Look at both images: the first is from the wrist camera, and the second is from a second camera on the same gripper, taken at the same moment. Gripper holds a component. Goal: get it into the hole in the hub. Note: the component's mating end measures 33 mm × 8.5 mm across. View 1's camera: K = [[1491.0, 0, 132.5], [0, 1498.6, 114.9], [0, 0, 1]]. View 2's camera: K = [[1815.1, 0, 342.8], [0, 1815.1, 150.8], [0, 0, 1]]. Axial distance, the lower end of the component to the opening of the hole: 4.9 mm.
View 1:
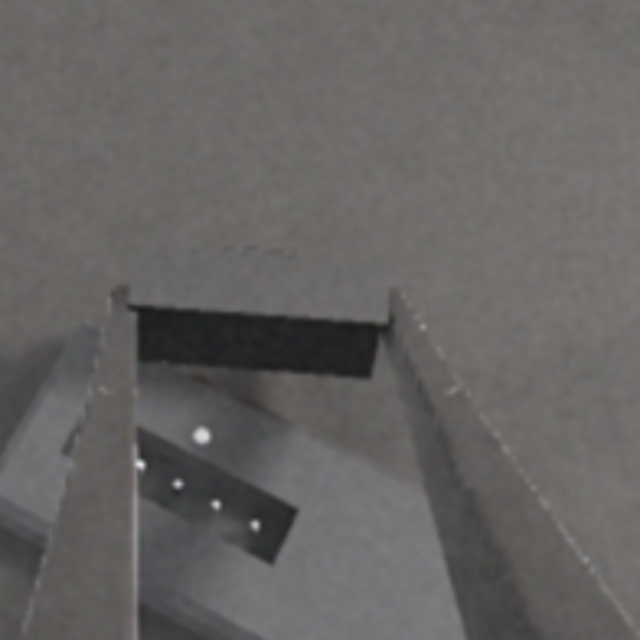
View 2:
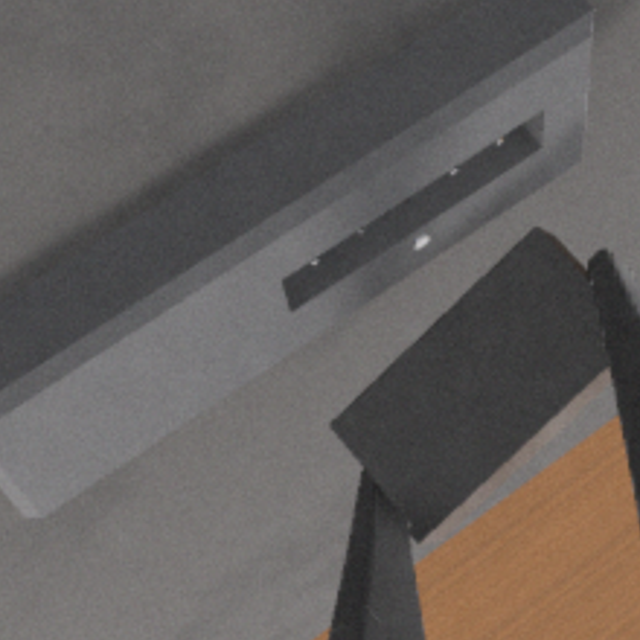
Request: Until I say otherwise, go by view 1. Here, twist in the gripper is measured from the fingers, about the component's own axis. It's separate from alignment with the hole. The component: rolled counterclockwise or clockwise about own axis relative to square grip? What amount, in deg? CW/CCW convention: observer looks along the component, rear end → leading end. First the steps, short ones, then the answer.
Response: Across its leading end, its midline runs from x=140, y=335 to x=371, y=353
Square in the fingers, that would run from x=140, y=346 to x=371, y=342
So it's rolled about 6° clockwise
Answer: 6° clockwise
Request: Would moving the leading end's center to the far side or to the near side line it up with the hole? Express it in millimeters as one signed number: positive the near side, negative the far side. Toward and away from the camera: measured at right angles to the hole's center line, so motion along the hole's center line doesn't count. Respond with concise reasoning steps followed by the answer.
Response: View 1: leading end at x=255, y=344, hole at x=178, y=480
View 2: leading end at x=441, y=328, hole at x=416, y=211
Let g be the gap along the axis, d the offset away from view 1's camera, and s the offset to the right in view 1
s ≈ 8.1 mm
In view 1 it looks 19.8 mm out along the axis: 0.29 g + 0.95 d - 0.06 s = 19.8
In view 2 it looks 12.2 mm out along the axis: 0.93 g + 0.38 d + 0.04 s = 12.2
Solving: g = 4.6 mm, d = 19.9 mm
Answer: 19.9
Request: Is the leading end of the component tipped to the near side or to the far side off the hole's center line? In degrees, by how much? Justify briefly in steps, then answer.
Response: If it were straight, the component would be seen about 22° from end-on
It's seen about 28° from end-on
Its rear end leans 28 - 22 = 6° to the far side, so its leading end points to the near side
Answer: 6° to the near side
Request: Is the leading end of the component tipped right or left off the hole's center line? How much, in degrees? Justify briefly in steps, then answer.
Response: Leading end at x=255, y=344
10 mm back along its center line: x=257, y=309
If it were straight, that would be at x=260, y=316
The difference has a component of 3.8 px left
At about 7.32 px/mm, that's 3.8 / 7.32 = 0.5 mm
Its rear end leans asin(0.5 / 10) = 3° that way, so its leading end points right
Answer: 3° right
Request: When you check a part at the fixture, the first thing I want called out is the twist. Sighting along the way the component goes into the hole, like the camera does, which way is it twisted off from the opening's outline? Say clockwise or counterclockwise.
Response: counterclockwise
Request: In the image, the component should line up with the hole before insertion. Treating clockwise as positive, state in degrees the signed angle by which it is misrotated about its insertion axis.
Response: -22°
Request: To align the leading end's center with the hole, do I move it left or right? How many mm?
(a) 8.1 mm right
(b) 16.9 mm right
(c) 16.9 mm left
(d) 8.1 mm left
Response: d
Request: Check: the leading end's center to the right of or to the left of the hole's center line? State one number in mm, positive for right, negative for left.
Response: 8.1
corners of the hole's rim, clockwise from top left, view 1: x=89, y=400, x=300, y=509, x=272, y=566, x=59, y=453
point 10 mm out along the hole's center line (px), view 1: x=180, y=458
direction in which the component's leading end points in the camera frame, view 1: [0.04, 0.59, 0.80]
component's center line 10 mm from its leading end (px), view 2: x=498, y=392
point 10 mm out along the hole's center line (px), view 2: x=472, y=281
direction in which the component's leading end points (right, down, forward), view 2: [-0.63, -0.70, 0.34]
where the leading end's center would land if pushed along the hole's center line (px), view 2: x=416, y=296
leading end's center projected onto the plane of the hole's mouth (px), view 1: x=253, y=357
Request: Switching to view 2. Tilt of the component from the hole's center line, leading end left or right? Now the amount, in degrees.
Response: 4° left
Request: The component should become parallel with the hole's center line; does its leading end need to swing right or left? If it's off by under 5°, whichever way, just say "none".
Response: none
